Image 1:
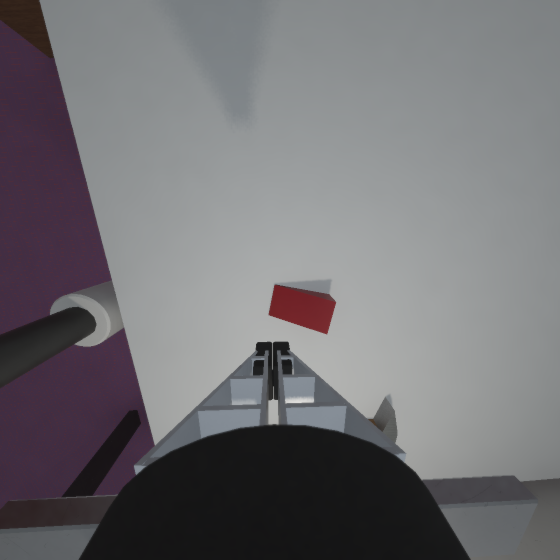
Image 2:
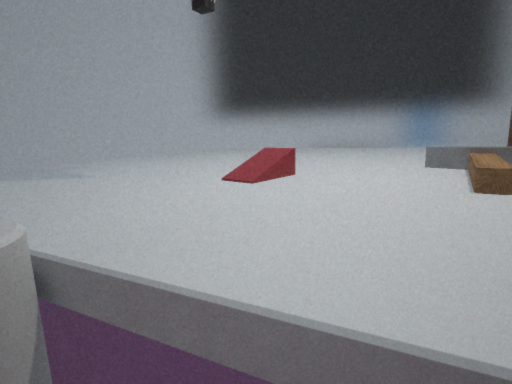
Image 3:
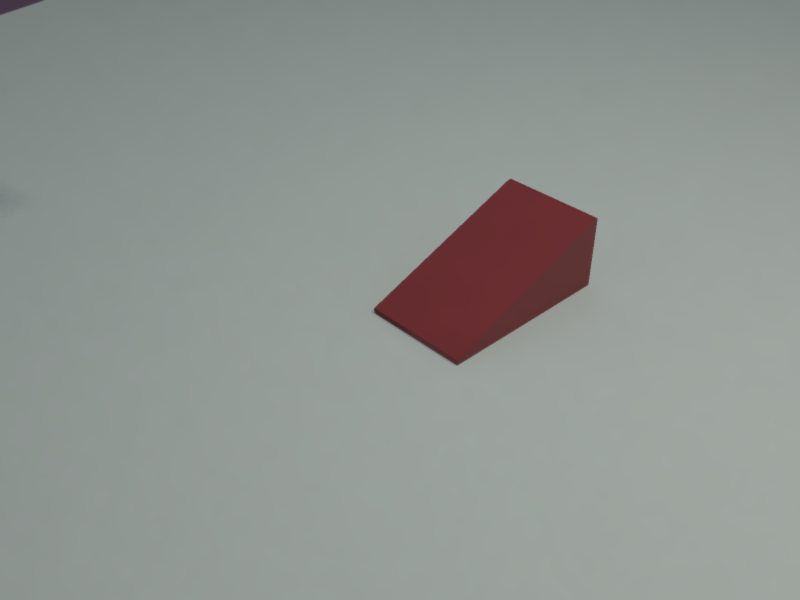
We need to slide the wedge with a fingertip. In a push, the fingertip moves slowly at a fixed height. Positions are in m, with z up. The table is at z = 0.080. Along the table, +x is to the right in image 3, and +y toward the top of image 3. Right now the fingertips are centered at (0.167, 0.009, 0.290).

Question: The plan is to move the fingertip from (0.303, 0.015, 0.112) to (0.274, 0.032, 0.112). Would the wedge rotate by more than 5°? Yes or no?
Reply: Yes
